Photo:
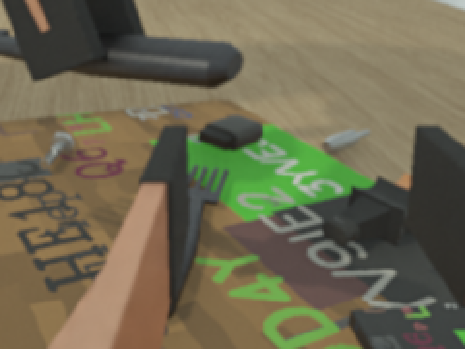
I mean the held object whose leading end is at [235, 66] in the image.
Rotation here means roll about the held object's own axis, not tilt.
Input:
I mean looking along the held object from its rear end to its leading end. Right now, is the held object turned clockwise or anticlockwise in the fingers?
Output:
clockwise
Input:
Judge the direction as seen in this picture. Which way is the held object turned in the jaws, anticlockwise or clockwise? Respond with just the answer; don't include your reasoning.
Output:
anticlockwise
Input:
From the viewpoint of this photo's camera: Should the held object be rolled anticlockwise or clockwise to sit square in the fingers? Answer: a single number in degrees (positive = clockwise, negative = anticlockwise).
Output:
+16
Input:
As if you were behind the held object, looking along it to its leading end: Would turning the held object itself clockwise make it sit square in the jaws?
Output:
no
